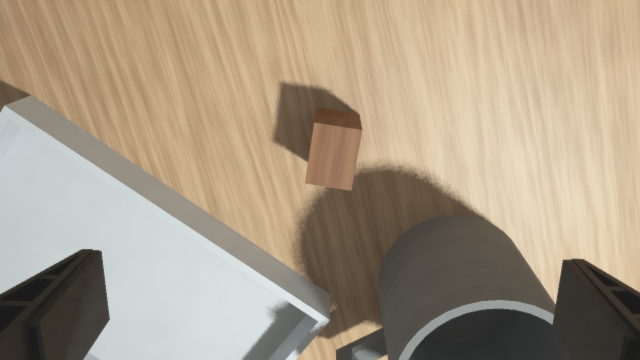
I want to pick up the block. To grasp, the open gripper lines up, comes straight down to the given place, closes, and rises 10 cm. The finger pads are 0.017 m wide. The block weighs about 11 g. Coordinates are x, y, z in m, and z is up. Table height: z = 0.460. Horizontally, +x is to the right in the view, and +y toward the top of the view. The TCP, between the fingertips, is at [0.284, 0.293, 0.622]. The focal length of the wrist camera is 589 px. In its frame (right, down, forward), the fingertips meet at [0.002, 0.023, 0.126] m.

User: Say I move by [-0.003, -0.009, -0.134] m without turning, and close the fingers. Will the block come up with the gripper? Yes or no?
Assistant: Yes
